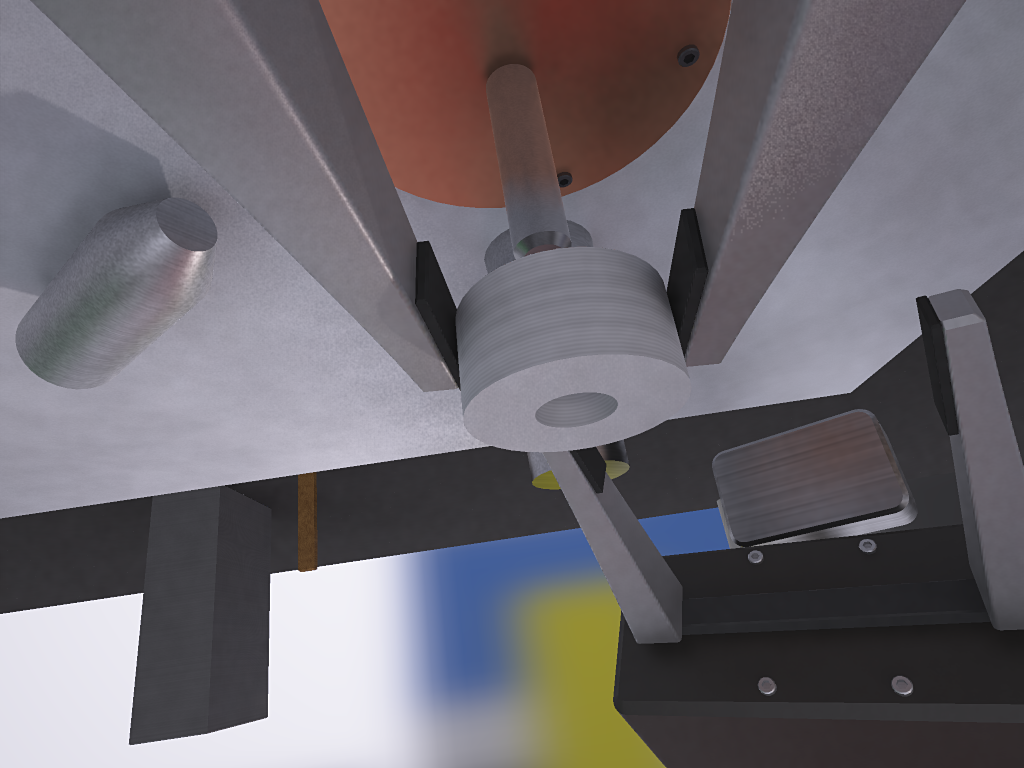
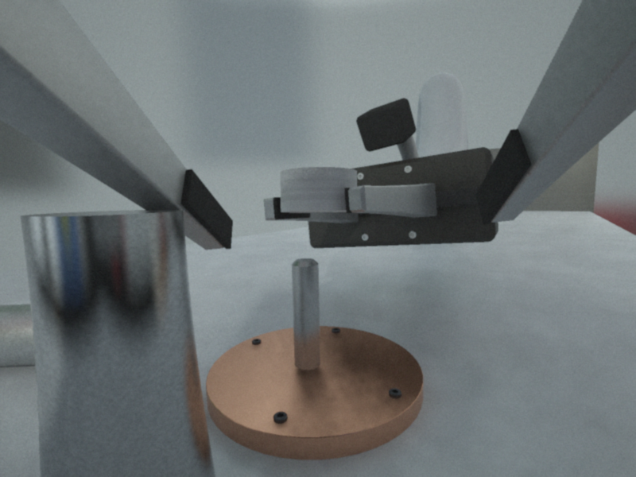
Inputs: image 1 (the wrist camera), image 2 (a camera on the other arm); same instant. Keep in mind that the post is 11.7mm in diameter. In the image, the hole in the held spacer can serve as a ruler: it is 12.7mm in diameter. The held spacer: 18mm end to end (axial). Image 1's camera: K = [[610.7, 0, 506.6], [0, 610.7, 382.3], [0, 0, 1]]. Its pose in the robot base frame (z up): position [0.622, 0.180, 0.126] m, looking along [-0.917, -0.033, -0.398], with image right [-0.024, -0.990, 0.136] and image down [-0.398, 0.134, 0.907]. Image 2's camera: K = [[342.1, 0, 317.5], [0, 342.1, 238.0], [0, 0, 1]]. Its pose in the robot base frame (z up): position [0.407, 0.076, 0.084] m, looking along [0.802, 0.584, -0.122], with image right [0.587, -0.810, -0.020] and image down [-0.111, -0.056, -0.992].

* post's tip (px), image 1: [544, 257]
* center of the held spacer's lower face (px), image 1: [559, 313]
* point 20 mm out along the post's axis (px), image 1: [561, 346]
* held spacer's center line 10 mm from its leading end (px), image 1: [568, 366]
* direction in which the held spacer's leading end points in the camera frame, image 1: [-0.10, -0.89, 0.45]
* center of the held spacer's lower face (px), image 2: [319, 211]
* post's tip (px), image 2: [304, 259]
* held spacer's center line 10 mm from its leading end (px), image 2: [318, 189]
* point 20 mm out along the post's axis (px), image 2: [303, 213]
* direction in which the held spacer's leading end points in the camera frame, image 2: [0.01, 1.00, 0.06]
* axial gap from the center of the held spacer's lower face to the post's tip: 20.1 mm
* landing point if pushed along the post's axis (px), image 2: [319, 255]
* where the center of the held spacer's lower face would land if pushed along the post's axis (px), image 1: [540, 216]
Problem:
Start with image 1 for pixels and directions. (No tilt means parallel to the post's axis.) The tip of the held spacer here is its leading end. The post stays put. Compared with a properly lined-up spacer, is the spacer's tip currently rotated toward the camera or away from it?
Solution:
The tip is rotated 3.4° away from the camera.
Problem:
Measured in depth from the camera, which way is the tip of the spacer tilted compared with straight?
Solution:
Away from the camera
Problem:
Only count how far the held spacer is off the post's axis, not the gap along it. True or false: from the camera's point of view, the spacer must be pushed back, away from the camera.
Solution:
True
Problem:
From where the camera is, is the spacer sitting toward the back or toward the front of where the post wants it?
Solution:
front
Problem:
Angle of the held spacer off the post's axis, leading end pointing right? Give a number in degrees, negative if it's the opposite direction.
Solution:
1.3
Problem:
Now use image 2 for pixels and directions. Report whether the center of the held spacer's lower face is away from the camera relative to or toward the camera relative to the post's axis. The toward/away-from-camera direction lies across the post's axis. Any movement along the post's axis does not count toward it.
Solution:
away
